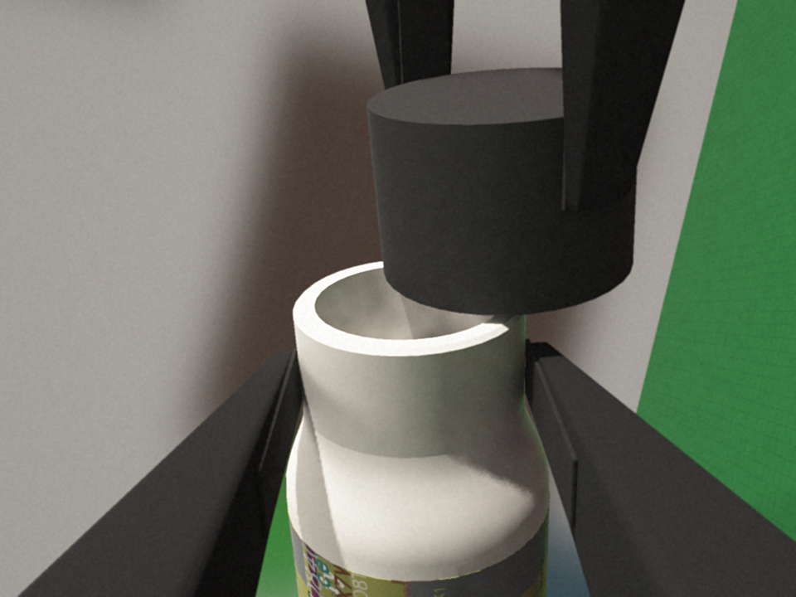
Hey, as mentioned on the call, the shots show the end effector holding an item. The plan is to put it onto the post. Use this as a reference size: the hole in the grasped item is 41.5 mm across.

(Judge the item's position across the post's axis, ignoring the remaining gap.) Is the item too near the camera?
No

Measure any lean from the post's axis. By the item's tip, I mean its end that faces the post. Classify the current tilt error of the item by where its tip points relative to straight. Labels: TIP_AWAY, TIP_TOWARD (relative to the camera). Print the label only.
TIP_AWAY

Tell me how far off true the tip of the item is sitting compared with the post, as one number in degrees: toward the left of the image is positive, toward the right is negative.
-2.0°

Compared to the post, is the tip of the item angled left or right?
Right.

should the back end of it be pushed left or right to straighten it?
right

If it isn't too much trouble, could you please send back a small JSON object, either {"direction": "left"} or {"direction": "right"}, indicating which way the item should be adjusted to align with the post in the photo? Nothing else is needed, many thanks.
{"direction": "left"}

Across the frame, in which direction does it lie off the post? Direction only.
right
